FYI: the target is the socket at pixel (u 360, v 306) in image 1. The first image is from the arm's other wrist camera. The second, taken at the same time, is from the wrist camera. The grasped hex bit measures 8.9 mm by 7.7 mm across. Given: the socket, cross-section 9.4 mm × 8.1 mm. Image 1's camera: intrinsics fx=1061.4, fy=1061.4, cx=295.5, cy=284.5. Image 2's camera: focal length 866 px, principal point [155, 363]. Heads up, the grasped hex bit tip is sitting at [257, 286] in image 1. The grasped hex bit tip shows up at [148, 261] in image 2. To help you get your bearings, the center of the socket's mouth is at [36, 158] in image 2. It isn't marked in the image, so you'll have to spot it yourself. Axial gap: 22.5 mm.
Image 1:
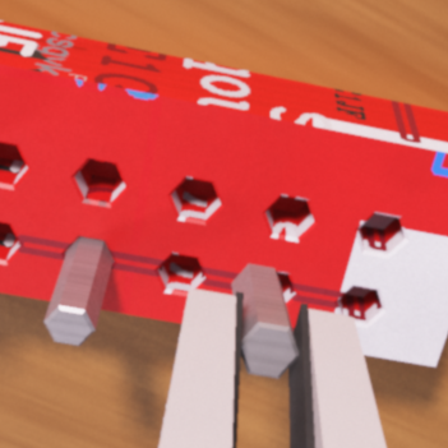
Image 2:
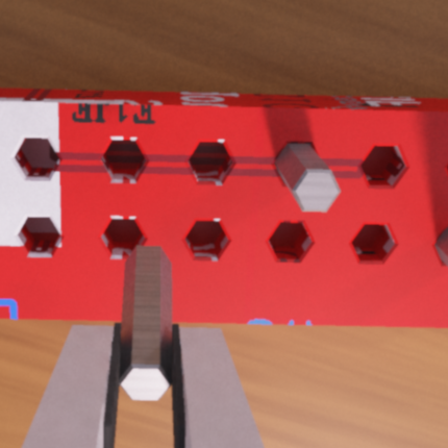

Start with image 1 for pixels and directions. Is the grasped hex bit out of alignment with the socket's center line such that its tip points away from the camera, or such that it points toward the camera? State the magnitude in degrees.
Away, 16 degrees

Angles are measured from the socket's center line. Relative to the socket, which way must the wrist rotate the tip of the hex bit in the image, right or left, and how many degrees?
Right, 5 degrees

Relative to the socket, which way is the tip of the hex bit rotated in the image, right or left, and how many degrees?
Left, 5 degrees

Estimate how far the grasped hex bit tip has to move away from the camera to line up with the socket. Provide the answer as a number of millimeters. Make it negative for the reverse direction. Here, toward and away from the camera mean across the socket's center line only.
20

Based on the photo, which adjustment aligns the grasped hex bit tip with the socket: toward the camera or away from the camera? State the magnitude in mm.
Away, 20 mm
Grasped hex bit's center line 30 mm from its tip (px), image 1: [267, 342]
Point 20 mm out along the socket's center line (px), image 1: [368, 366]
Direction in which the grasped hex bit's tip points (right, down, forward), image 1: [-0.08, -0.26, 0.96]
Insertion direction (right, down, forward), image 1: [-0.02, -0.53, 0.85]
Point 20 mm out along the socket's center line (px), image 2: [22, 180]
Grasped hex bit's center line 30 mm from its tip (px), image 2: [145, 367]
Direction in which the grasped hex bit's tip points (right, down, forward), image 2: [0.01, -0.66, 0.75]
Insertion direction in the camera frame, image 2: [0.00, -0.42, 0.91]
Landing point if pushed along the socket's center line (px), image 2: [149, 228]
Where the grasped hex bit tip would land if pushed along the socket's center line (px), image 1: [258, 223]
